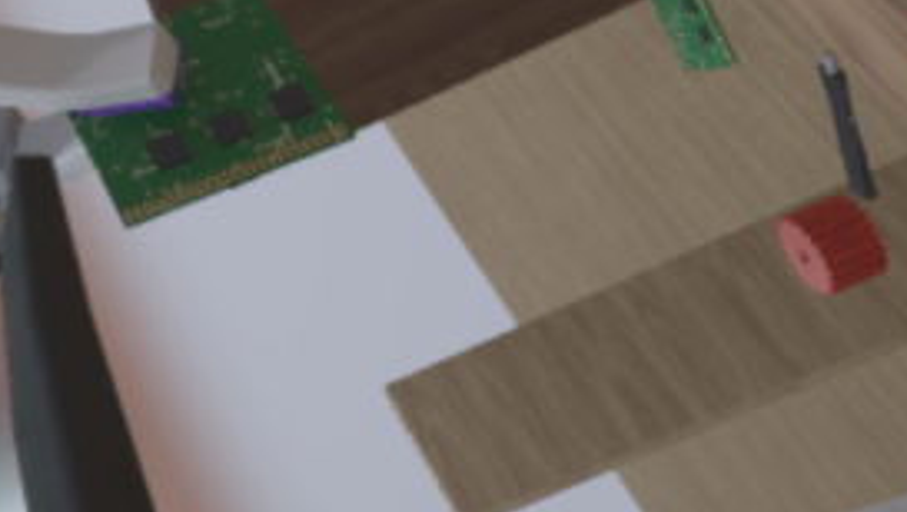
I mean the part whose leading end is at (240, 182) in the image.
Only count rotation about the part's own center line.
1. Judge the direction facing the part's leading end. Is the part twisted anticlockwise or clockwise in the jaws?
clockwise
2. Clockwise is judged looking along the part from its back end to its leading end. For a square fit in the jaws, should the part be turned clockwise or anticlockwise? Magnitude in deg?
clockwise, 16°
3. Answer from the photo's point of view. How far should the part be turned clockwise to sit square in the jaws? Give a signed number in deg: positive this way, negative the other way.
-16
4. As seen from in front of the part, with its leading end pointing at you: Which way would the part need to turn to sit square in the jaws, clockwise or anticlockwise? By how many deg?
anticlockwise, 16°
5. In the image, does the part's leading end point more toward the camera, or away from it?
toward
